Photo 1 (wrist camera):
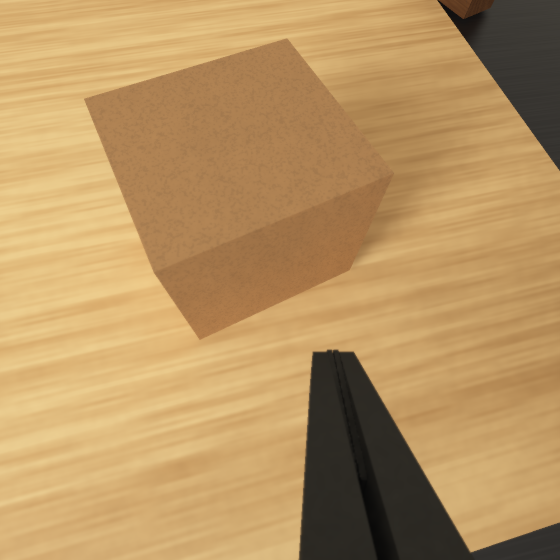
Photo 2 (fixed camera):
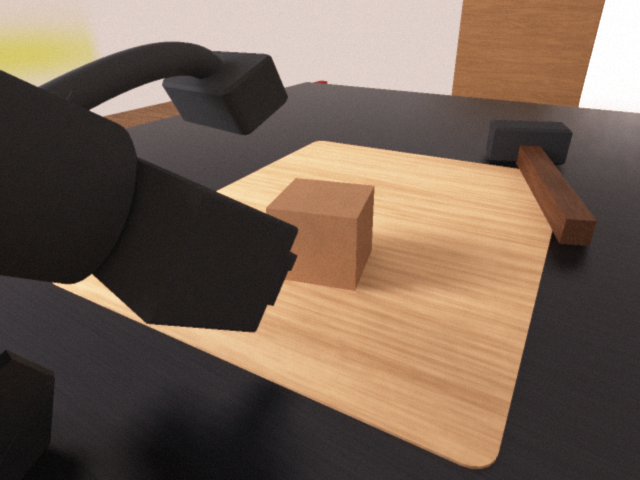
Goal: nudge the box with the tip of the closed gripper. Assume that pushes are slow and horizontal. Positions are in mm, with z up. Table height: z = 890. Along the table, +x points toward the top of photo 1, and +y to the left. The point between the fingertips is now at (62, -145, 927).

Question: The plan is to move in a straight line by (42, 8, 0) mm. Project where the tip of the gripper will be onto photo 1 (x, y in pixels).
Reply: (293, 218)

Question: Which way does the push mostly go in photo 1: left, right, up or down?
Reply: up

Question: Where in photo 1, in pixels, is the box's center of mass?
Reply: (240, 199)

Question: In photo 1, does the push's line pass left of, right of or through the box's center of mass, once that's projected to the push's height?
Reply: Right of it

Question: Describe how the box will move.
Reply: It slides, and turns counterclockwise by about 10° (seen from above).
